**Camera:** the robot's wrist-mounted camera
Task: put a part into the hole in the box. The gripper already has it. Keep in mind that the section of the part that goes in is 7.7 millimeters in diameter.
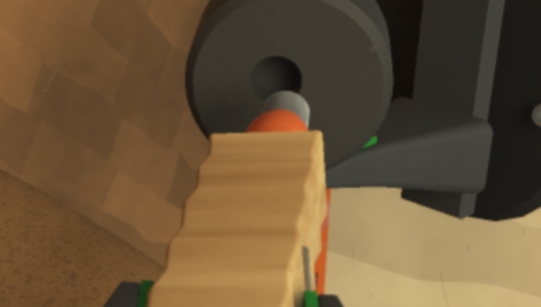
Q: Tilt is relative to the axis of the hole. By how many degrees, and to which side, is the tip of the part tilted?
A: 4° to the right
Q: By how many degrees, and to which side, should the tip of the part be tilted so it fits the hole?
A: 4° to the left
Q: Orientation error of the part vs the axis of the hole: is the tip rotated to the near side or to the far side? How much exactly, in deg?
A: Near side, 1 degree
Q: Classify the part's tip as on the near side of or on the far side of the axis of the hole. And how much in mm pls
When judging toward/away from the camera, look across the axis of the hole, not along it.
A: Far side, 0.3 mm
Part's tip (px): (285, 112)
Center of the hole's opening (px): (275, 80)
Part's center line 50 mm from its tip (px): (238, 289)
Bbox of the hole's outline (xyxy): [249, 56, 302, 104]
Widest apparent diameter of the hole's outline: 53 px
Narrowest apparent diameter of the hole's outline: 49 px
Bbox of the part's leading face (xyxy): [261, 90, 310, 134]
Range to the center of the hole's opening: 17.7 cm
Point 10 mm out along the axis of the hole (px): (272, 105)
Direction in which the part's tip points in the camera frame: [0.19, -0.52, 0.83]
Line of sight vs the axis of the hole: 23 degrees
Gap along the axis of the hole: 11.5 mm
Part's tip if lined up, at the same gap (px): (272, 109)
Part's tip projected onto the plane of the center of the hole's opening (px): (288, 84)
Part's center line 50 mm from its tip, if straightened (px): (266, 289)
